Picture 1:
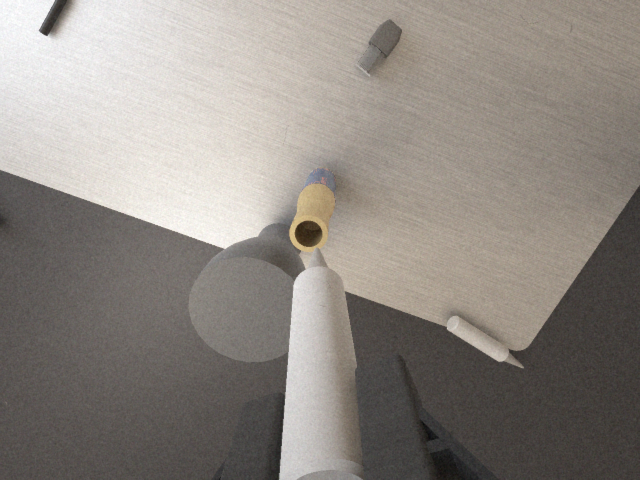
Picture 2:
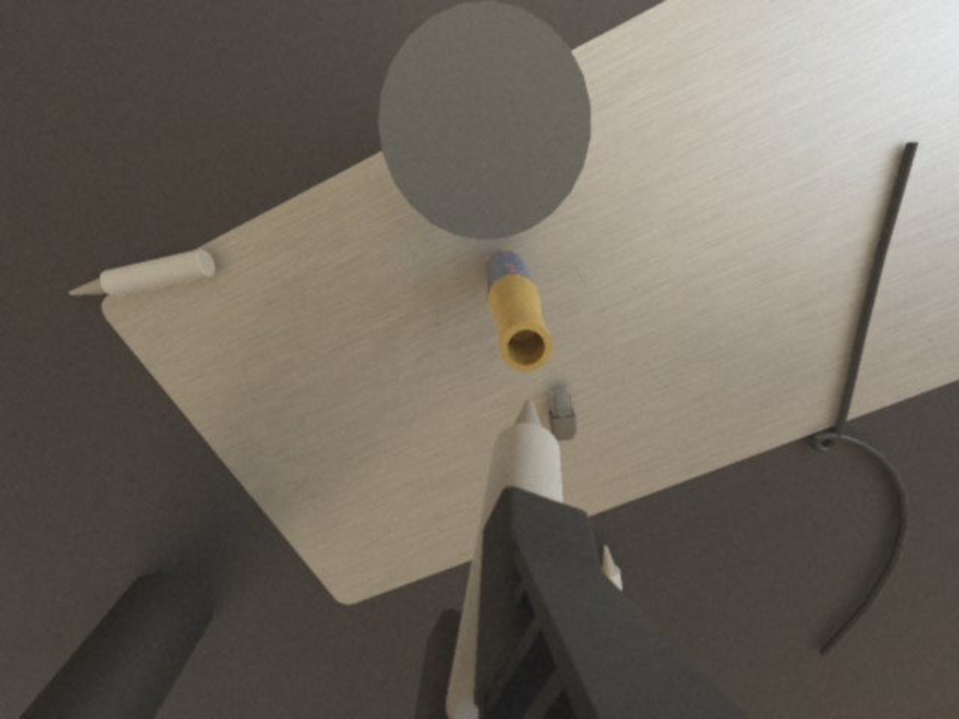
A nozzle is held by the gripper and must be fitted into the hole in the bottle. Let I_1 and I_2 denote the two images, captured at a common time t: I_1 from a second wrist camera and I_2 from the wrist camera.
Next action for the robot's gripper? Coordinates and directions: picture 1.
Swing the nozzle's tail end 5° to the left and 5° toward the viewer, pivoting on its tip. Move the nozzle 4.4 mm to the left and 3.8 mm away from the viewer. Then slide it straight in.
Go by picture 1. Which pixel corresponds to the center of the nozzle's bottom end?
(317, 250)
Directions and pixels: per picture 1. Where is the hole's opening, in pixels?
(308, 233)
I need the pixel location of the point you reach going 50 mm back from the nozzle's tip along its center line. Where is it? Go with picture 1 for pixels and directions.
(321, 353)
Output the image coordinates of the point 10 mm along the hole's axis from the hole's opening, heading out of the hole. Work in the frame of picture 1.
(306, 241)
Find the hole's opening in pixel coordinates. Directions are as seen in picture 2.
(526, 347)
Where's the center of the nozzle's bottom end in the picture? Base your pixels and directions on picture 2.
(528, 402)
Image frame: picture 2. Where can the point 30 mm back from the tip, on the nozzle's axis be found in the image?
(524, 467)
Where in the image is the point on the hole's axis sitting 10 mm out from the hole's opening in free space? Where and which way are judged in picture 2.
(529, 359)
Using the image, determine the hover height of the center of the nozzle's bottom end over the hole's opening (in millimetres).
26.2 mm
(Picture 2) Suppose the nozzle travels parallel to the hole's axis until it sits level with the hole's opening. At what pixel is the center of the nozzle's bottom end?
(520, 364)
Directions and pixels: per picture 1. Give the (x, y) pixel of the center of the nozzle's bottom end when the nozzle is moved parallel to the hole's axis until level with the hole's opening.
(320, 227)
